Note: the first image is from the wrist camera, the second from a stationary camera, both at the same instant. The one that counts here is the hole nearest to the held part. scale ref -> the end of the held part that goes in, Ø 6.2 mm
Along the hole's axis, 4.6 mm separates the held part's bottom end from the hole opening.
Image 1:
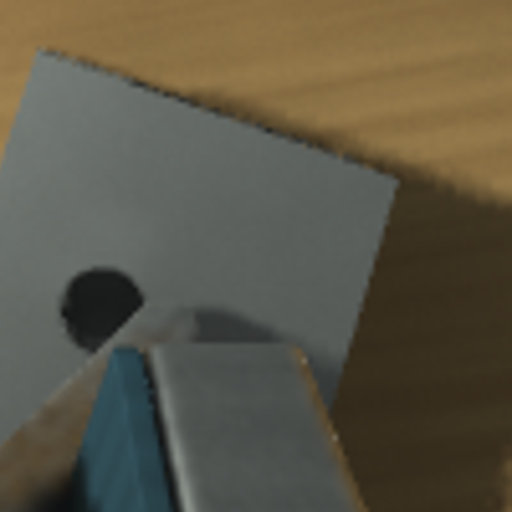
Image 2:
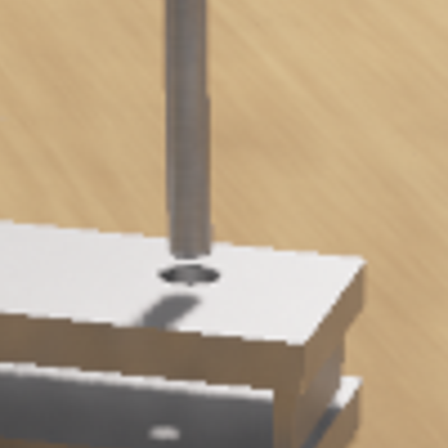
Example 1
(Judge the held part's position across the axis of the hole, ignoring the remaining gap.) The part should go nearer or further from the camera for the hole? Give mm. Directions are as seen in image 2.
Further, 6 mm.

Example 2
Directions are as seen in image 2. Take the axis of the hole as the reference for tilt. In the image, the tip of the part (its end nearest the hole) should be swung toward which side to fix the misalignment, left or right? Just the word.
left

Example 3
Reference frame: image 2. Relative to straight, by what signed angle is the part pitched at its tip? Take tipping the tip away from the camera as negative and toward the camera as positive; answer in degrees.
+15°

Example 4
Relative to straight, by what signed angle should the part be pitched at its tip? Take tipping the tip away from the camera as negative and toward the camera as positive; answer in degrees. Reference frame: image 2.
-15°
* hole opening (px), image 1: [104, 313]
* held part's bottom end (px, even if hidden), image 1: [168, 331]
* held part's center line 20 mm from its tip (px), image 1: [122, 384]
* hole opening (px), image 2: [189, 274]
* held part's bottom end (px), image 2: [190, 258]
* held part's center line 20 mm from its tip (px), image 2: [187, 117]
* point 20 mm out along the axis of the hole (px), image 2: [191, 143]
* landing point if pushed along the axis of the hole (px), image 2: [189, 288]
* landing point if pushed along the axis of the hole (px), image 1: [164, 320]

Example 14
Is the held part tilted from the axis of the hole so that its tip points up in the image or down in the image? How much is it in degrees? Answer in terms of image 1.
1° up
